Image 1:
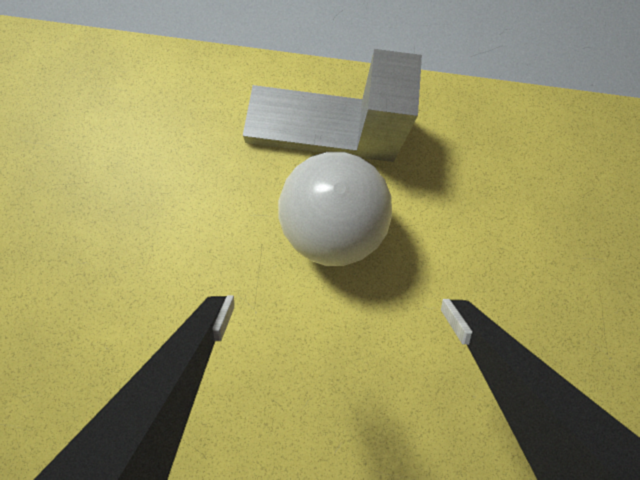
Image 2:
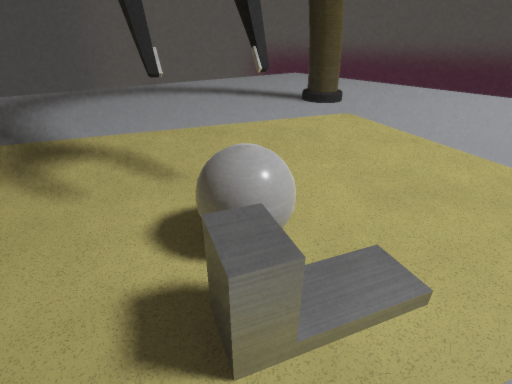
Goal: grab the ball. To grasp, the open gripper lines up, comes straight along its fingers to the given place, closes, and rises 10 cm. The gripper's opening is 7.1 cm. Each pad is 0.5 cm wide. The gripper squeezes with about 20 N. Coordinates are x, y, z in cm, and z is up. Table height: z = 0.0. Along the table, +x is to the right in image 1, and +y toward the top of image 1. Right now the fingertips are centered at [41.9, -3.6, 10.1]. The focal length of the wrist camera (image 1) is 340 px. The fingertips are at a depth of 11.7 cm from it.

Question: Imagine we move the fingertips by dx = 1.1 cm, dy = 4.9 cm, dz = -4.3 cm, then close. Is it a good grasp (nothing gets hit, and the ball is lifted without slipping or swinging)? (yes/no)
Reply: no

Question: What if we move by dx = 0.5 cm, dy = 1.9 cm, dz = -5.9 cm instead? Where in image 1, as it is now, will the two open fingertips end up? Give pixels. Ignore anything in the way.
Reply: [270, 271] and [405, 273]

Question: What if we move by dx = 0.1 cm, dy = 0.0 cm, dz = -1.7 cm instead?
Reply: [246, 303] and [427, 306]

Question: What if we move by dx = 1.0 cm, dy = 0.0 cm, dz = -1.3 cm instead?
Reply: [269, 303] and [455, 305]

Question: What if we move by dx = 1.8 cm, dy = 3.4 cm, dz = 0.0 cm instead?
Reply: [289, 206] and [481, 210]

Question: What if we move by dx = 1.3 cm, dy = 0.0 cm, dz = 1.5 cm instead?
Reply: [266, 298] and [500, 301]

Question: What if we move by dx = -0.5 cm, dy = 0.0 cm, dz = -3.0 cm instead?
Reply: [236, 305] and [403, 307]

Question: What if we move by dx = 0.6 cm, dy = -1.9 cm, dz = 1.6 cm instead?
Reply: [238, 367] and [486, 370]
